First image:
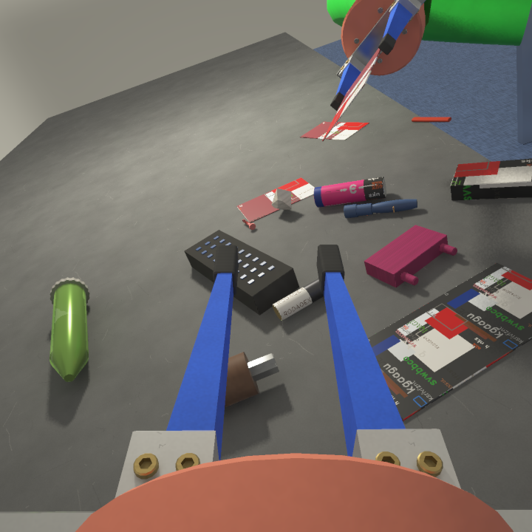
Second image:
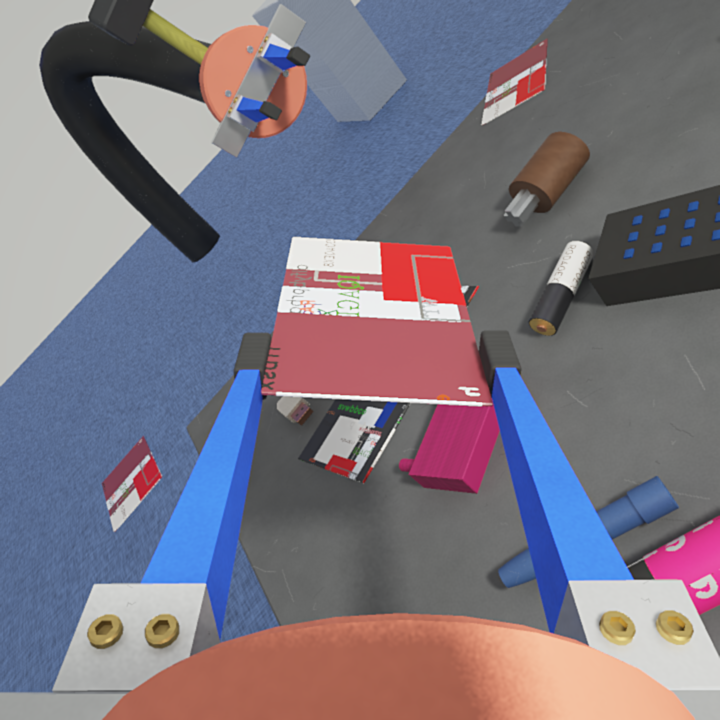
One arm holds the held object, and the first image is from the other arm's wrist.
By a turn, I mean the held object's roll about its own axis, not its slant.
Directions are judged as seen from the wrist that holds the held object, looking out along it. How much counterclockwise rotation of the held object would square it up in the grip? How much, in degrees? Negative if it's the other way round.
4
